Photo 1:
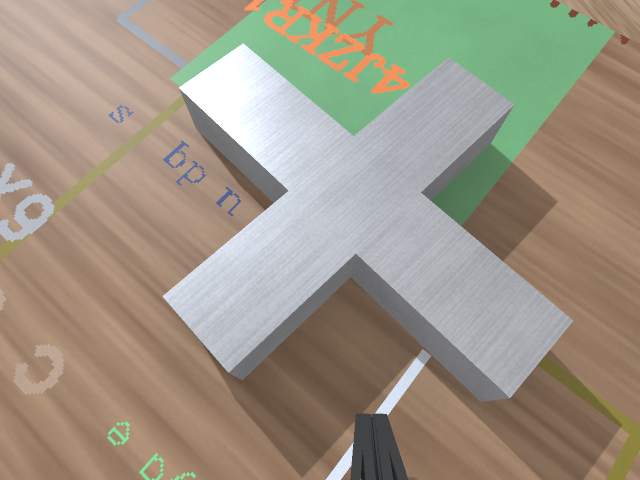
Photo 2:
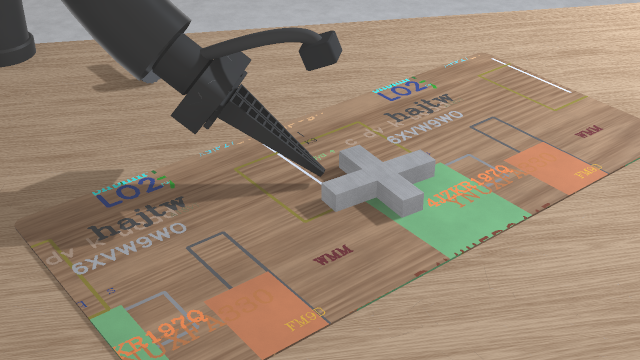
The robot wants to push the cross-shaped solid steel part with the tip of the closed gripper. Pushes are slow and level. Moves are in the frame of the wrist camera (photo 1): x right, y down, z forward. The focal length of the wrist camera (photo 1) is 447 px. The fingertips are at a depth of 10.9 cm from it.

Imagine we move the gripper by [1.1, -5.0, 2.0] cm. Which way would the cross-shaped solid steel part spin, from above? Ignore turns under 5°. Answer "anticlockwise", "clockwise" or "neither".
anticlockwise
